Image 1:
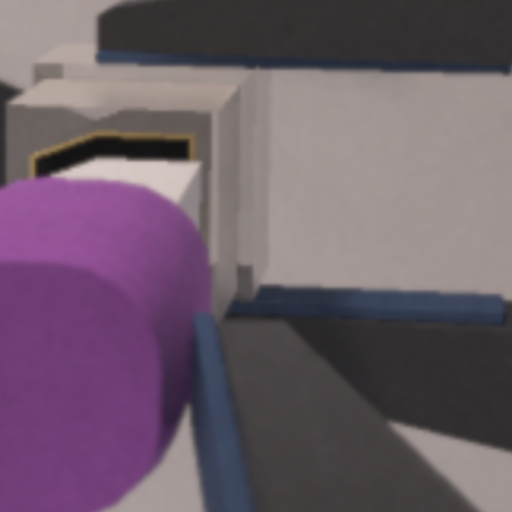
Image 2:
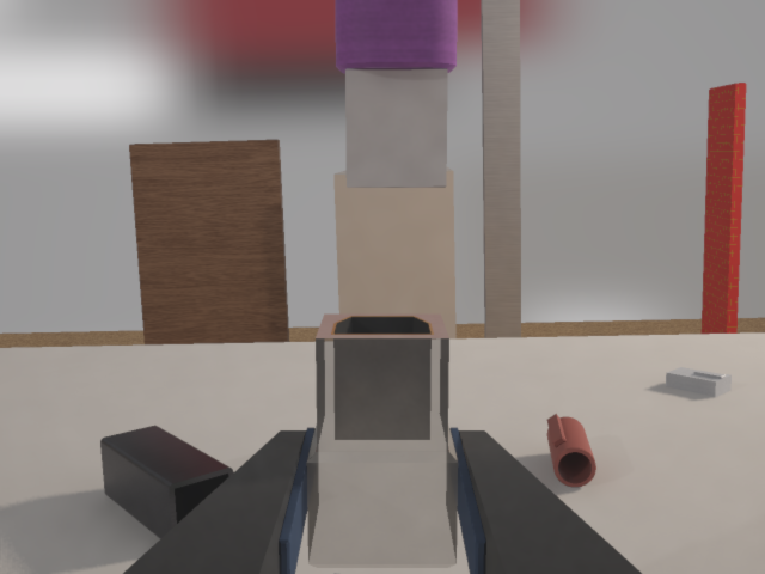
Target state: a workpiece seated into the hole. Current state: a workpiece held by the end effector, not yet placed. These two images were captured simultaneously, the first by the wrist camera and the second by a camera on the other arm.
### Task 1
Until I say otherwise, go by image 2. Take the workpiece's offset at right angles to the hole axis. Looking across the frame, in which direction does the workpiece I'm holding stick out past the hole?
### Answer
To the right.

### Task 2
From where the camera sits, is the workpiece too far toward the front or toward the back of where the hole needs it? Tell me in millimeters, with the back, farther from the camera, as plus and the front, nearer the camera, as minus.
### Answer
-4.1 mm

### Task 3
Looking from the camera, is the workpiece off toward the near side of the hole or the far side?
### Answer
Near side
